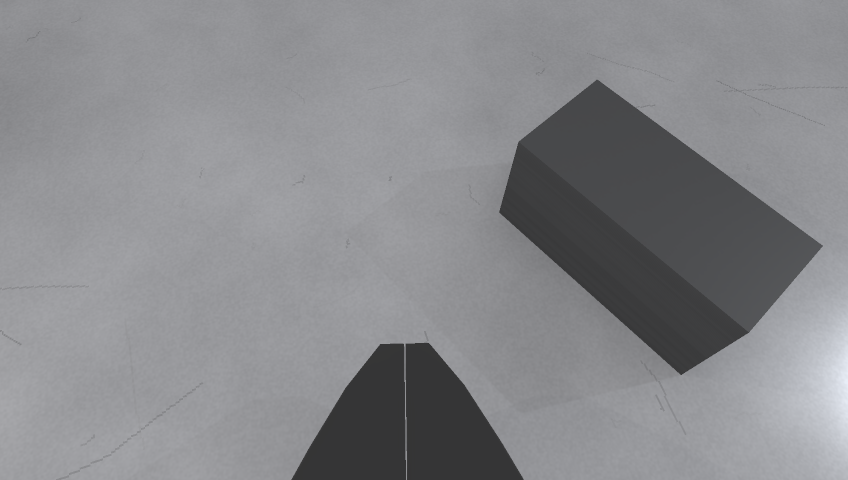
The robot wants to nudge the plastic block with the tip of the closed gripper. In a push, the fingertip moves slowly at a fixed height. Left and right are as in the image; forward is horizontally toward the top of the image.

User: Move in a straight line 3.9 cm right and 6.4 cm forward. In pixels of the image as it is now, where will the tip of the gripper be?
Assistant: (568, 117)

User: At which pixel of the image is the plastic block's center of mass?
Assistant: (639, 226)

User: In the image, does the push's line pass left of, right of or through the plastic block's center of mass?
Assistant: Left of it

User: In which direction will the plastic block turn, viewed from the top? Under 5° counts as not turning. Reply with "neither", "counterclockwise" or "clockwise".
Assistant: clockwise

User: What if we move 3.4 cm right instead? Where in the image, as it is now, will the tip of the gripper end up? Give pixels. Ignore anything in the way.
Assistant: (581, 377)
